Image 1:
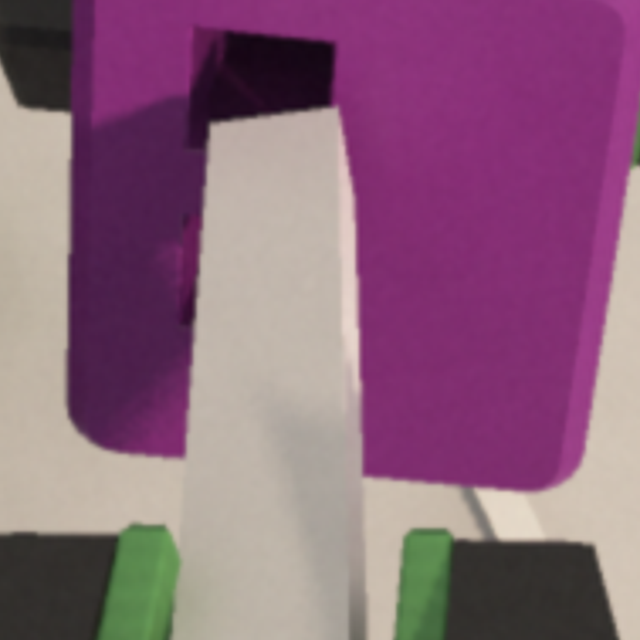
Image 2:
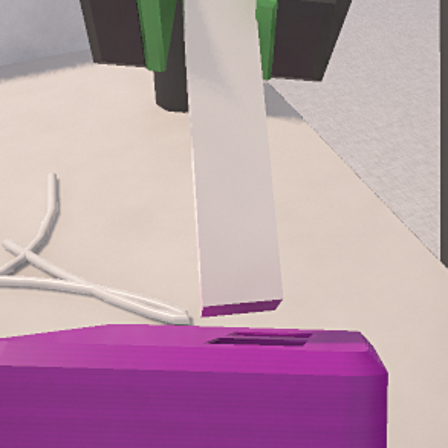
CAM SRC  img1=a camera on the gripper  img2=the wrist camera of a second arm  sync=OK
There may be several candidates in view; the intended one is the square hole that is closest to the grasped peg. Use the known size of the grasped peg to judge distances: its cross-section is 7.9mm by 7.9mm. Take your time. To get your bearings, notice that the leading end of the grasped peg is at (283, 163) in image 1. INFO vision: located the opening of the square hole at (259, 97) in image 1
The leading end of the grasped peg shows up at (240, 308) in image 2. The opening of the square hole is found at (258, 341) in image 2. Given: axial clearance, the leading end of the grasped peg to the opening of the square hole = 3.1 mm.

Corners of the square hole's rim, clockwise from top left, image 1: (192, 28), (334, 43), (324, 164), (186, 149)
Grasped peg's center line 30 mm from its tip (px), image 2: (220, 45)
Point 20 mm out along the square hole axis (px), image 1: (194, 288)
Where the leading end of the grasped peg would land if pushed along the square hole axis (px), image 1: (291, 137)

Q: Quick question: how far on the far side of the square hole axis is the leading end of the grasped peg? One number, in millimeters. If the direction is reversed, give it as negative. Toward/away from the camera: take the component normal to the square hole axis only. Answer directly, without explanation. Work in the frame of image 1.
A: 2.2

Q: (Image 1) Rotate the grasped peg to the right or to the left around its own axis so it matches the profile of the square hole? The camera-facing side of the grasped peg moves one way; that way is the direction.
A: Right

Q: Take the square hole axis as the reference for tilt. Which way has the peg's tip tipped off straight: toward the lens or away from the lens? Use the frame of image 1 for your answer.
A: Toward the lens, by 6°.

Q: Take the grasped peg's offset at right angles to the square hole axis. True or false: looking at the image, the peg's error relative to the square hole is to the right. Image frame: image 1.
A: True
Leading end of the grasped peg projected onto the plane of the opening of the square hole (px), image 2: (239, 339)

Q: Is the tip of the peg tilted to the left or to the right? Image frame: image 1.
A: The tip is tilted to the left.

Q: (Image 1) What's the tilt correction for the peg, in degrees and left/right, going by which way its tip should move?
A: 10° right

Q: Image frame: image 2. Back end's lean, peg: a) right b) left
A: b

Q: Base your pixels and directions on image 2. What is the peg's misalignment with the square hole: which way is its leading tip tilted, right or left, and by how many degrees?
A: Right, 8 degrees
